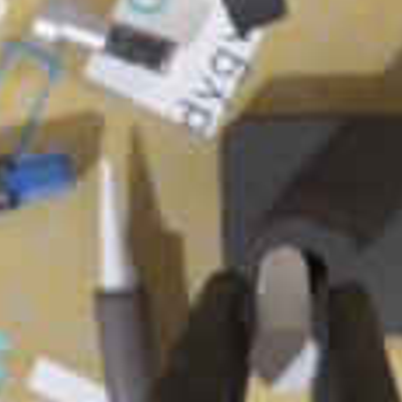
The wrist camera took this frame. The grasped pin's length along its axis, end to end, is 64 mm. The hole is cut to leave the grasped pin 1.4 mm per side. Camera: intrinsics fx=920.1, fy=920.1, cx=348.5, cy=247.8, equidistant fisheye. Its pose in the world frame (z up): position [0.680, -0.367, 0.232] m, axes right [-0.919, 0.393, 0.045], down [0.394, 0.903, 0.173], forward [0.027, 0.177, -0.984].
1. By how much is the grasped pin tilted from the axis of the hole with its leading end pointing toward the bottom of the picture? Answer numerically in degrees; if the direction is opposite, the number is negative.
1.2
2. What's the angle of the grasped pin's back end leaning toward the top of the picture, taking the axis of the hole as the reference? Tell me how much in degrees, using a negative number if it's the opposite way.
1.2
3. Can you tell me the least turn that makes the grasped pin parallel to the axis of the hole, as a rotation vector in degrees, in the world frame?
[-1, 2, 0]
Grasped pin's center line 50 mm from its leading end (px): [283, 331]
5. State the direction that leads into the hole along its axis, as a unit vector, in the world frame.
[0.00, 0.00, -1.00]
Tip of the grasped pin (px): [283, 268]
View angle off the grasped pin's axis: 10.0 degrees
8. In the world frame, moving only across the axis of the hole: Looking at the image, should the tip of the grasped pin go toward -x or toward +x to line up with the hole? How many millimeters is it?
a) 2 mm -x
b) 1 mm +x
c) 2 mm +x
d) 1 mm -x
a
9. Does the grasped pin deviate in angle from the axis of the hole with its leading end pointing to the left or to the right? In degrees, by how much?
Left, 1.4 degrees
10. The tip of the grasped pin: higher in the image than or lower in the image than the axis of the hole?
Higher
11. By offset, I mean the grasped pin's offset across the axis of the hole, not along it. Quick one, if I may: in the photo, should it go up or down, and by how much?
Down, 4 mm
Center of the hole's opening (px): [302, 276]
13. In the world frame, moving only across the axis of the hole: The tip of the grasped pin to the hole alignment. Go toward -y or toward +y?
+y
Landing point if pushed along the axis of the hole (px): [284, 259]
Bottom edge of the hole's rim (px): [302, 303]
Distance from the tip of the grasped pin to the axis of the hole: 5 mm
